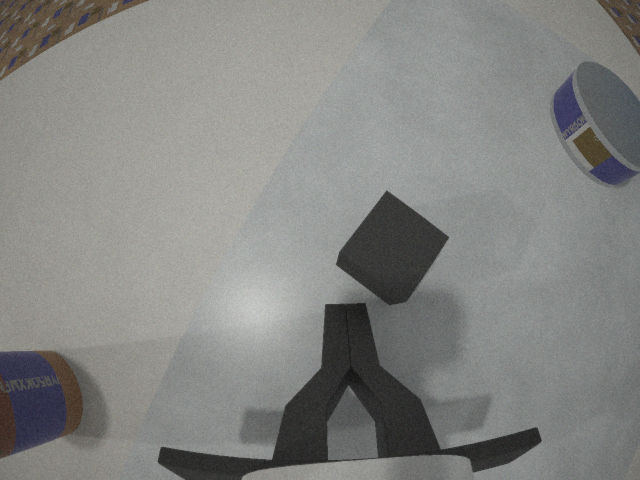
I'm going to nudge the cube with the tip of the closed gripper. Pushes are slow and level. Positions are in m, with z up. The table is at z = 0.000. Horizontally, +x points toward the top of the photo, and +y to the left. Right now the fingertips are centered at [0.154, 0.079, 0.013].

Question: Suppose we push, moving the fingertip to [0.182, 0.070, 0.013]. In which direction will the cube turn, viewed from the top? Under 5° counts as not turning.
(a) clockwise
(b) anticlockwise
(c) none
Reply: a

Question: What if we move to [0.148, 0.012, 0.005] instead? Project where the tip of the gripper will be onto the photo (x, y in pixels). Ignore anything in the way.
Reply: [480, 320]

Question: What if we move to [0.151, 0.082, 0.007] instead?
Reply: [336, 321]
